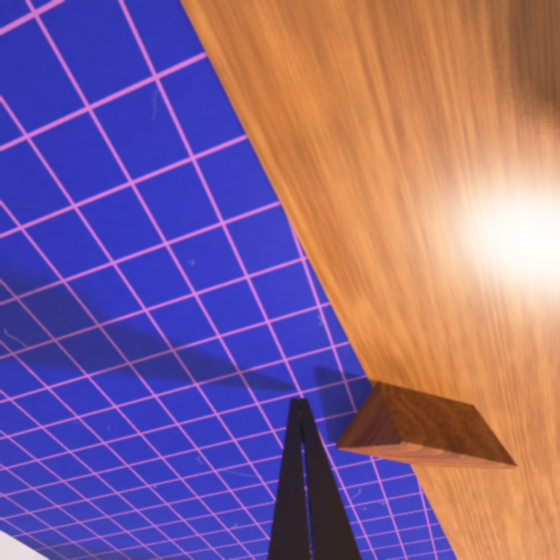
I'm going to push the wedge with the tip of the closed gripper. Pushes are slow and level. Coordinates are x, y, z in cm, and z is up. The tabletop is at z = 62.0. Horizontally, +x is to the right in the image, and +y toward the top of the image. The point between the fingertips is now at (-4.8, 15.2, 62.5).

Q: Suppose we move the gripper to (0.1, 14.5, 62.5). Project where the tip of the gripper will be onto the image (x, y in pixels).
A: (394, 408)

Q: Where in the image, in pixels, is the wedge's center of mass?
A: (417, 435)

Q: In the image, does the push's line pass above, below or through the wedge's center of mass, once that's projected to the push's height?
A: Above it

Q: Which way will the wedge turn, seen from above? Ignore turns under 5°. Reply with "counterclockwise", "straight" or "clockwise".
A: clockwise
